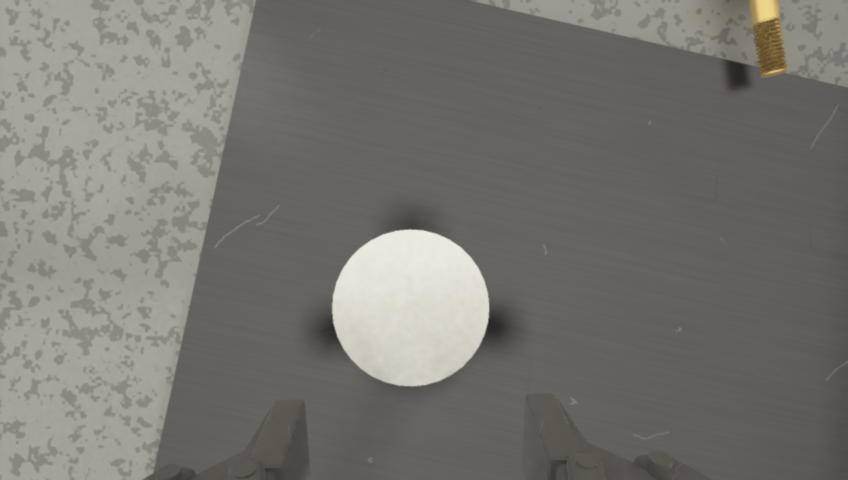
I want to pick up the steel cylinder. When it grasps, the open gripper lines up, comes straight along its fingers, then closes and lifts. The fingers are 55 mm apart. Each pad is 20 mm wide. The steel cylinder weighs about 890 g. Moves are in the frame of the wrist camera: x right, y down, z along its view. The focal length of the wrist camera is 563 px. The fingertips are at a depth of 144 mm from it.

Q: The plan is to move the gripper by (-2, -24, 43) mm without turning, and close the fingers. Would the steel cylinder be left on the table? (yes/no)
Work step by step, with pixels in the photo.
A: Open fingertips: (330, 319) and (495, 315)
Their height above the table: 49 mm
Way in: clear.
The fingers overlap it by 15 mm from their tips.
Width at the pads: 48 mm
Once gripped, the pads press on it head-on.
Weight: about 890 g
Center of mass: (411, 297)
The pads can hold that.
Answer: no
